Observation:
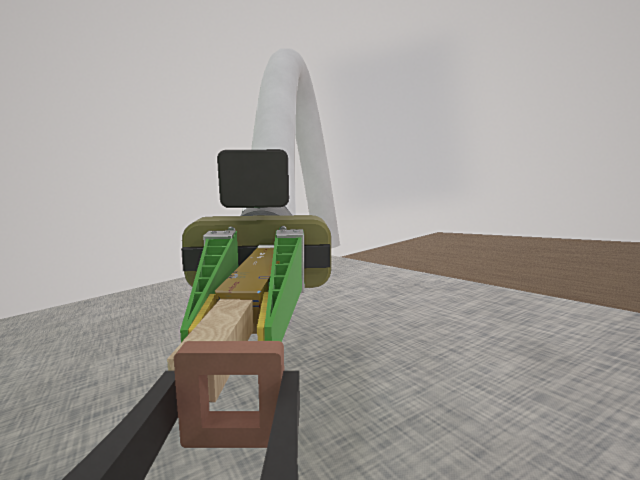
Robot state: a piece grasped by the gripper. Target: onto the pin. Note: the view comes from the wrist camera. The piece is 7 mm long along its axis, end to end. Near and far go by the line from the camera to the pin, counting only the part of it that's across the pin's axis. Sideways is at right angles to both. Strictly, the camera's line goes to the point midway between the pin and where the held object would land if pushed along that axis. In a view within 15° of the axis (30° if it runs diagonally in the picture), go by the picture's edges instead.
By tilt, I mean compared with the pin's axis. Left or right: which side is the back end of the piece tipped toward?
Right
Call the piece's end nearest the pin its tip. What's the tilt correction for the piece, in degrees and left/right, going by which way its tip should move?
2° right
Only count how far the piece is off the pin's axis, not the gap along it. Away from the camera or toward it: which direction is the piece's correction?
Away from the camera.
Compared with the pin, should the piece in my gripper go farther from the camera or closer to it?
It should go farther from the camera.
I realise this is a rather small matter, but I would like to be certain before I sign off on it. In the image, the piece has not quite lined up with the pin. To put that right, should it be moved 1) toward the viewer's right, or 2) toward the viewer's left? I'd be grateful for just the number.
2
